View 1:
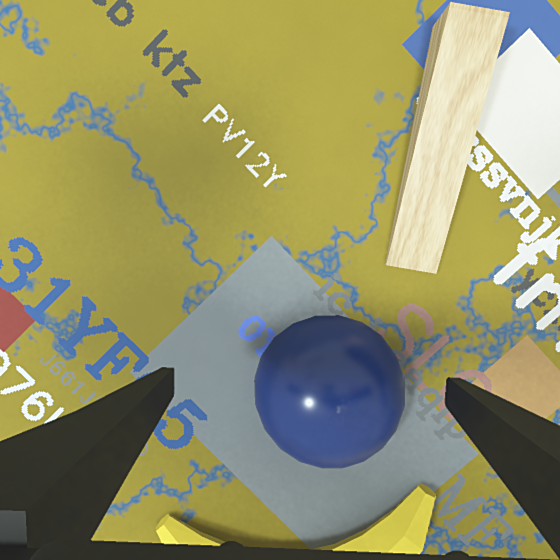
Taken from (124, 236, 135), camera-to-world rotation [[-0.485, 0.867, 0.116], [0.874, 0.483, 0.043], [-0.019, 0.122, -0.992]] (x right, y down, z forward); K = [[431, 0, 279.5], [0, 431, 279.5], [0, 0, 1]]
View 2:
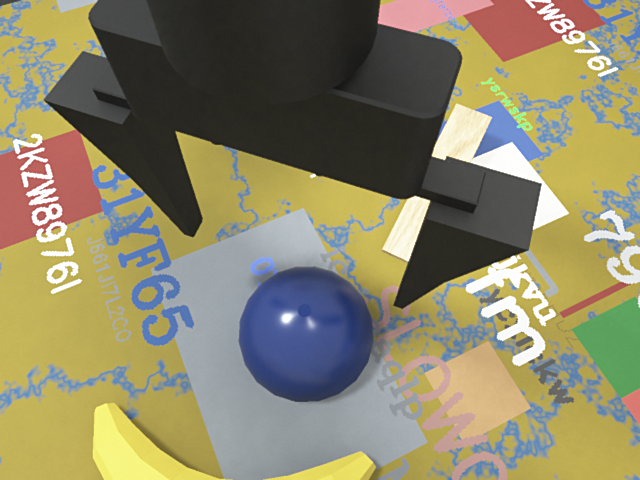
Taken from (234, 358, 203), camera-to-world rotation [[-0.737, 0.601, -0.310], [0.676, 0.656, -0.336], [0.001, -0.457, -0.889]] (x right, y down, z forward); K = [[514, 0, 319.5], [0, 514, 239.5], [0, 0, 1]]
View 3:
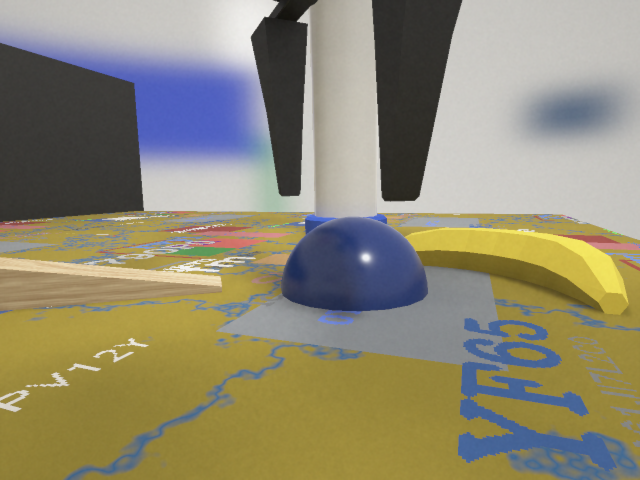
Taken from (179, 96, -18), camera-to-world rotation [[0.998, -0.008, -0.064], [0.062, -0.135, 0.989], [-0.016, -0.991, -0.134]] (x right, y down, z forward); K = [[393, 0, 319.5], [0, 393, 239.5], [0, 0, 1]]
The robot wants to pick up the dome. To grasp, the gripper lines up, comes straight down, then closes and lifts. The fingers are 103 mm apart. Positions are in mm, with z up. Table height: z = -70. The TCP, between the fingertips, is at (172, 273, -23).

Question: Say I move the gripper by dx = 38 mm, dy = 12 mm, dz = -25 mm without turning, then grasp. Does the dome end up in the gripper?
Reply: No

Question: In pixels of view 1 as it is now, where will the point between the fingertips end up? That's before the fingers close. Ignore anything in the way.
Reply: (287, 449)

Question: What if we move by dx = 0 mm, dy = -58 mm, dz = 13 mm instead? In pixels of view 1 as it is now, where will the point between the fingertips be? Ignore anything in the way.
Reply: (166, 320)

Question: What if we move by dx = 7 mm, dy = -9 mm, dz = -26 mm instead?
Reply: (280, 367)

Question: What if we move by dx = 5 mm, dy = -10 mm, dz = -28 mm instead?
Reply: (281, 361)

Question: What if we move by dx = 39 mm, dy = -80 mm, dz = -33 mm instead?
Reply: (112, 348)

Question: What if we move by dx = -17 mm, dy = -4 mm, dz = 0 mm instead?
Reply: (322, 342)

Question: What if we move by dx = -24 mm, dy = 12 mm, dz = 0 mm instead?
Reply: (368, 347)

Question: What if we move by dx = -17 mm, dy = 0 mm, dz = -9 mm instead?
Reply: (328, 342)
